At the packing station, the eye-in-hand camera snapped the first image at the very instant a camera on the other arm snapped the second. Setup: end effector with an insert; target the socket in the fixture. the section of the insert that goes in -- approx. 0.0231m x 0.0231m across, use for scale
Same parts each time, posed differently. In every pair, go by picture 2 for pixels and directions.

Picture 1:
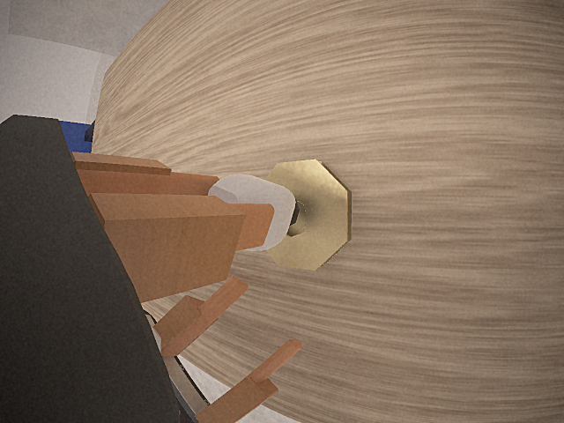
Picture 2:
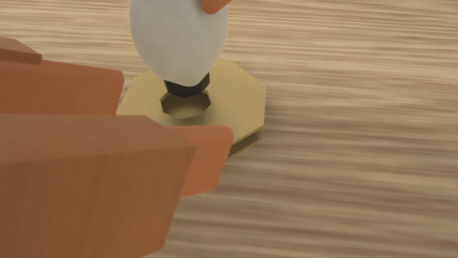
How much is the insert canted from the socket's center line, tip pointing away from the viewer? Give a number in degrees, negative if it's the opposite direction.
0.0
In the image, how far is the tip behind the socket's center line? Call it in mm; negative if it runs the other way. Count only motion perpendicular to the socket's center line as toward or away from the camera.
5.2
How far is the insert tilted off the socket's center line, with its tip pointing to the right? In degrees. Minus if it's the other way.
0.0
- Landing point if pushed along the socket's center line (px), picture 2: [188, 94]
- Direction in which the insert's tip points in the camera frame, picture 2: [0.01, 0.72, 0.69]

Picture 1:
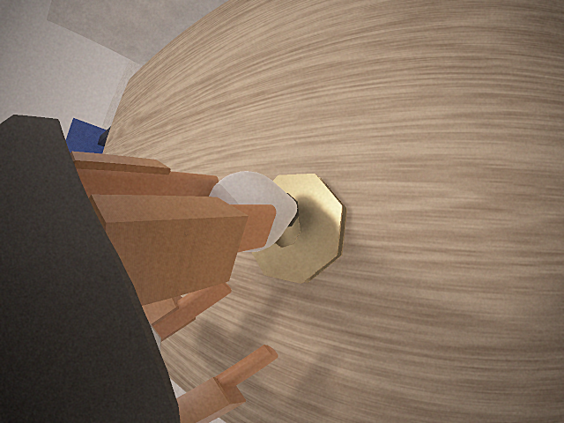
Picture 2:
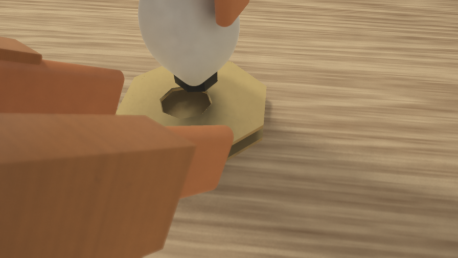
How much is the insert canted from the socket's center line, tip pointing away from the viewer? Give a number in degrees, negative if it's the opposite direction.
11.2
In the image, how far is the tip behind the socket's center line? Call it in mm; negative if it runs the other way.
10.8
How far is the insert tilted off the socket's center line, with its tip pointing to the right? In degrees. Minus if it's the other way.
2.2
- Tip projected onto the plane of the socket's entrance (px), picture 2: [197, 88]
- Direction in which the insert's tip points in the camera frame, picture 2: [0.02, 0.57, 0.82]

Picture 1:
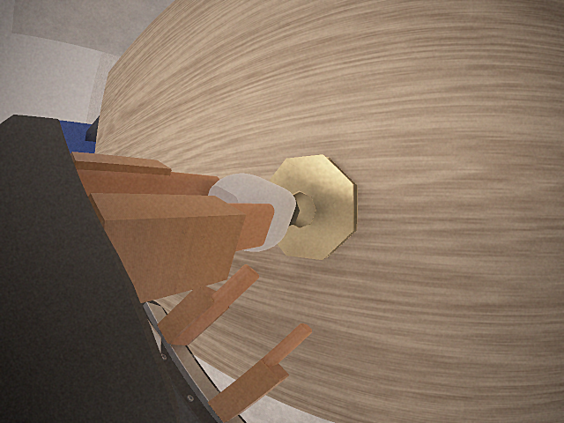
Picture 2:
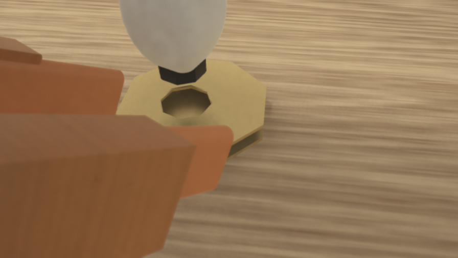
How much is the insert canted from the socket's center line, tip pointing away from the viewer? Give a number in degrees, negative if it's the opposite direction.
0.0
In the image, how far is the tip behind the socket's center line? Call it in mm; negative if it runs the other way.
0.0
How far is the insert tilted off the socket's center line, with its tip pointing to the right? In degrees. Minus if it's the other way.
0.0
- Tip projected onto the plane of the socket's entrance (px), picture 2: [185, 101]
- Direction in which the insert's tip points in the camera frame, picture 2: [0.01, 0.72, 0.69]
